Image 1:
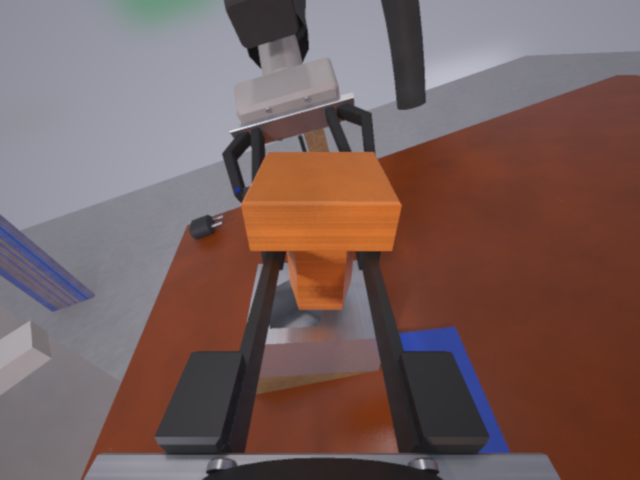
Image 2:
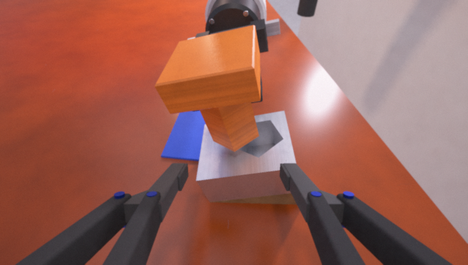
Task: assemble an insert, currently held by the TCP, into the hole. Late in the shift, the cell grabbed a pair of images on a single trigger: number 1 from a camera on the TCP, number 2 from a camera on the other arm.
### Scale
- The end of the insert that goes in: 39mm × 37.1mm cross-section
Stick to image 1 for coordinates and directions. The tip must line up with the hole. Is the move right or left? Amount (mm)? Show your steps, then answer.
Tip at [320, 287], hole at [294, 301]
Gap along the axis ≈ 10.0 mm
Pushed straight in, it lands at [320, 298]
Its miss has a component of 25.7 px right
Scale that way ≈ 1.59 px/mm
Offset = 25.7 / 1.59 = 16.2 mm
So: Left, 16.2 mm
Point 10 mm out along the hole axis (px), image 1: [293, 290]
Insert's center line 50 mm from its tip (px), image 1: [320, 217]
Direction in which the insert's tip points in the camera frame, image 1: [0.00, 0.81, 0.59]
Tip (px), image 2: [236, 133]
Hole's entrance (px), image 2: [256, 136]
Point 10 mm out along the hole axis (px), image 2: [254, 128]
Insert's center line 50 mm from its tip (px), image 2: [219, 83]
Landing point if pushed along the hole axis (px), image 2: [238, 141]
